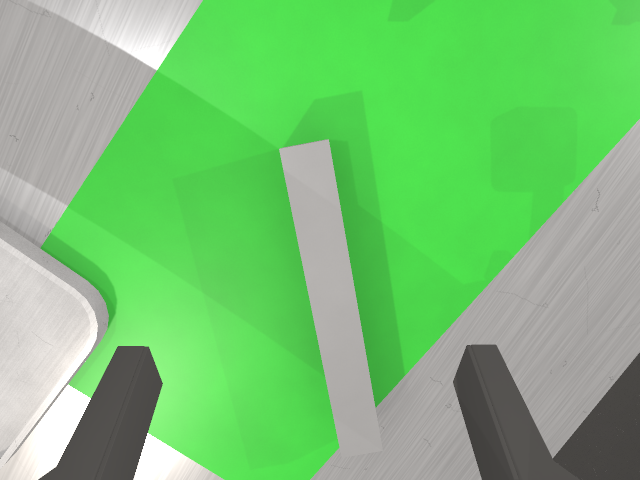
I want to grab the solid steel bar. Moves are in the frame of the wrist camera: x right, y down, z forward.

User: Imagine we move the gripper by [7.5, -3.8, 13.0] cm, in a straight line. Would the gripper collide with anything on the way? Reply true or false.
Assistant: true
